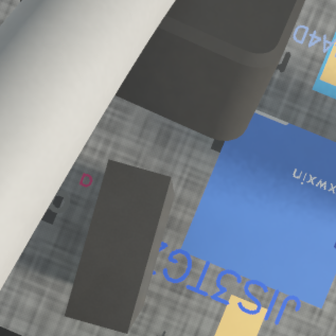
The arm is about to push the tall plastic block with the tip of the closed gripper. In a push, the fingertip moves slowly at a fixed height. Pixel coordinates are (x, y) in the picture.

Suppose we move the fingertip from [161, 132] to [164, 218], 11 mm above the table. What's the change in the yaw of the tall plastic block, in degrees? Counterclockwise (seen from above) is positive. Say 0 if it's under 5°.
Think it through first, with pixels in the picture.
In the picture, it goes mostly down.
The center of mass is at [128, 245]. Projected to the push's height, it's at [134, 244].
The push's line passes right of the center of mass.
Pushing down, right of the center of mass, turns it clockwise.
Answer: -10
